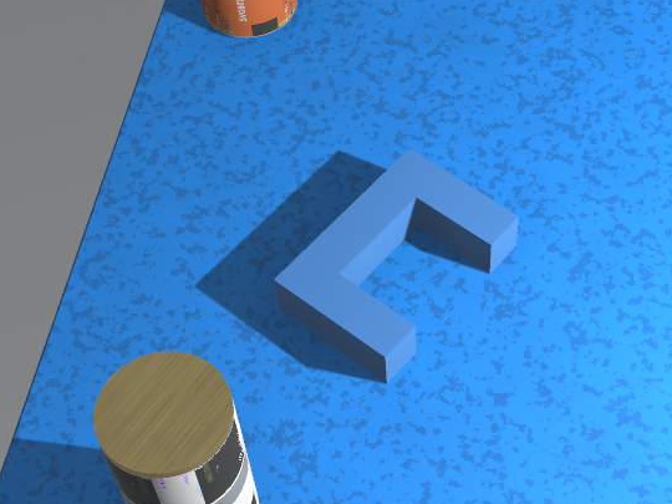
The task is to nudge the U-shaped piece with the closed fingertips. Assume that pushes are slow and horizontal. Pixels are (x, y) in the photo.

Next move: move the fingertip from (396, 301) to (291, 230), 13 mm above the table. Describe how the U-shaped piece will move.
It slides, and turns clockwise by about 30° (seen from above).
